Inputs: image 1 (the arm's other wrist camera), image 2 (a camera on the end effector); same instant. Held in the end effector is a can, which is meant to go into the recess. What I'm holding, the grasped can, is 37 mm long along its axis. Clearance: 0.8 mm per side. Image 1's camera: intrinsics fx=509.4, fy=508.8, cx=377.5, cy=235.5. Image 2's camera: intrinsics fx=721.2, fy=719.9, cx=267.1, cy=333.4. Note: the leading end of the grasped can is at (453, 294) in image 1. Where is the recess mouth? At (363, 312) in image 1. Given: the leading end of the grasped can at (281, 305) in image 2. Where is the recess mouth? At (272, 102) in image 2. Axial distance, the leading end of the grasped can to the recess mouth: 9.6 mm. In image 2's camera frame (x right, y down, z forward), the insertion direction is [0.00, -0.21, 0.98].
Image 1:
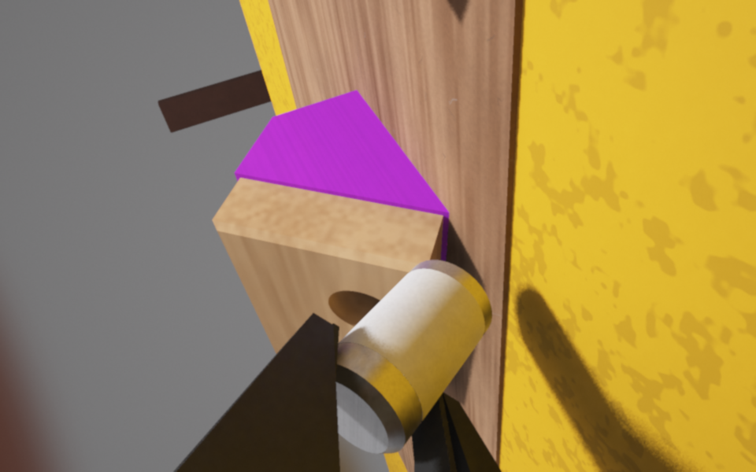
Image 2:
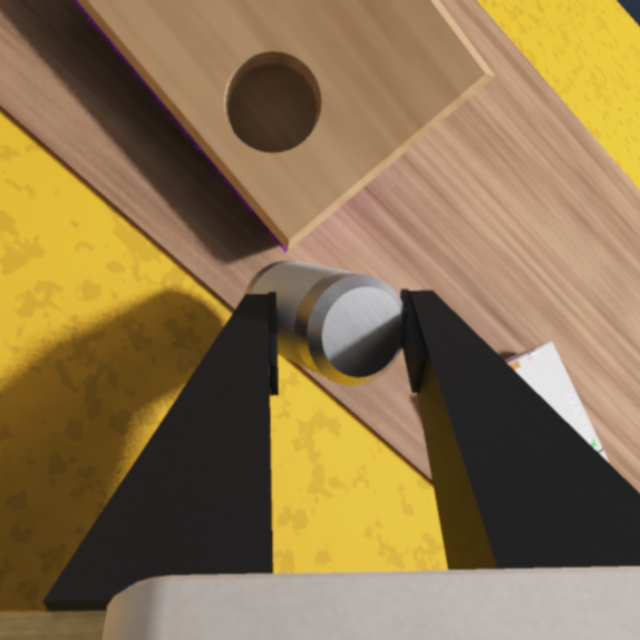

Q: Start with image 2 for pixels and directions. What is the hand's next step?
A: Tilt the can's back end 22° left, pivoting on its leading end. Move the can 2.1 mm left and 44.8 mm up in the image. Then guide it straight in.
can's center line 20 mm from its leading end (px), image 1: (403, 353)
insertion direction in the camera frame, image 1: [0.30, -0.75, 0.59]
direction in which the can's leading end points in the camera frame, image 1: [0.58, -0.50, 0.65]
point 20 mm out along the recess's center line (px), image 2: (273, 92)
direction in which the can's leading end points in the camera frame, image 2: [-0.38, -0.17, 0.91]
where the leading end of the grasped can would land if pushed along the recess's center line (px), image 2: (281, 298)
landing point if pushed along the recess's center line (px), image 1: (461, 260)
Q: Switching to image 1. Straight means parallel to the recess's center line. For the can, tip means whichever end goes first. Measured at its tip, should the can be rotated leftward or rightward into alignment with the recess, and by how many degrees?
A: Leftward, 20°
